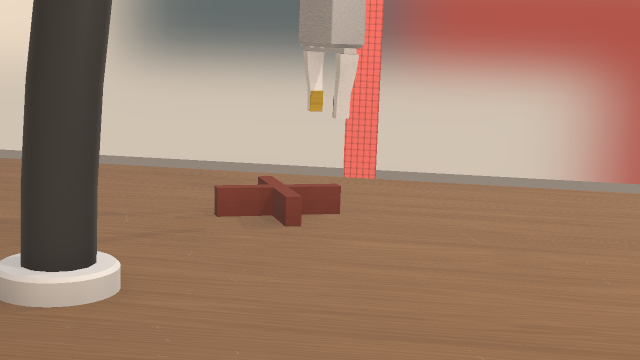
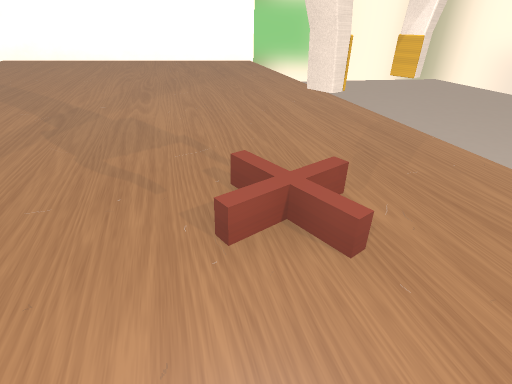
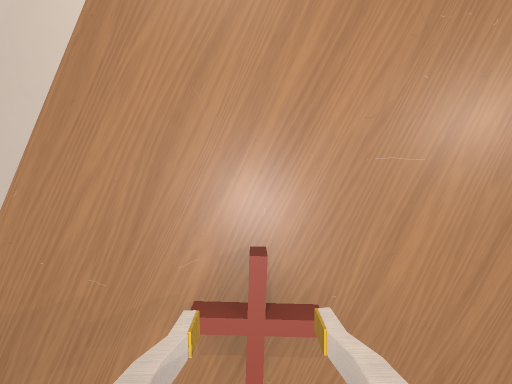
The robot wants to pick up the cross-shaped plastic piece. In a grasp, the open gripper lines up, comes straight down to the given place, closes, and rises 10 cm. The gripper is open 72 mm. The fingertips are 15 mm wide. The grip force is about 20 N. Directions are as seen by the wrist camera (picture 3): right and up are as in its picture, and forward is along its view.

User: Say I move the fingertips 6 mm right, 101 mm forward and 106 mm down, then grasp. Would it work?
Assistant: Yes

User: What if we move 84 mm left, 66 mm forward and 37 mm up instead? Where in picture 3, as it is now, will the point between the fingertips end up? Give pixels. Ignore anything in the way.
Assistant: (160, 241)
